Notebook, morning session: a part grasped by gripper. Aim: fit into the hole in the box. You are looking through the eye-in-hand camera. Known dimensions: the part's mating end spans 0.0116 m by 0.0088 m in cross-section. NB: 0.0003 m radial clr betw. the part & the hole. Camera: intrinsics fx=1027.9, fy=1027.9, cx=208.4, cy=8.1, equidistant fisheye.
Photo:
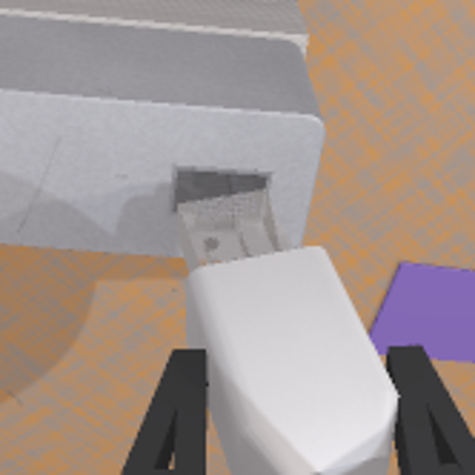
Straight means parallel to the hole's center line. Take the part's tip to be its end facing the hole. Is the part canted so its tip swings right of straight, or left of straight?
Left
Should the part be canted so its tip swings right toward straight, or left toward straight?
Right
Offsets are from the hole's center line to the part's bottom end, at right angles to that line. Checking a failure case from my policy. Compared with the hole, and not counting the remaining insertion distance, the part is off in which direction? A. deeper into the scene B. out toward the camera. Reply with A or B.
B
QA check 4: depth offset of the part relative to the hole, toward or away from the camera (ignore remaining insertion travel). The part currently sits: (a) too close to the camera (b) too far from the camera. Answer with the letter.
a
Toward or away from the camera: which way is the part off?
Toward the camera
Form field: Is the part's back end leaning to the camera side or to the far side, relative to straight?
The back end leans 7.1° to the far side.
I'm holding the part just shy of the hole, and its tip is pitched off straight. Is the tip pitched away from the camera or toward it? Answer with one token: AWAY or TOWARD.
TOWARD
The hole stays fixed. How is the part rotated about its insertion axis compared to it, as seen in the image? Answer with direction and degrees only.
counterclockwise 8.0 degrees
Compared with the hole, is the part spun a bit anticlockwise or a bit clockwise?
anticlockwise
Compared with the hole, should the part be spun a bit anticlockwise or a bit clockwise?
clockwise
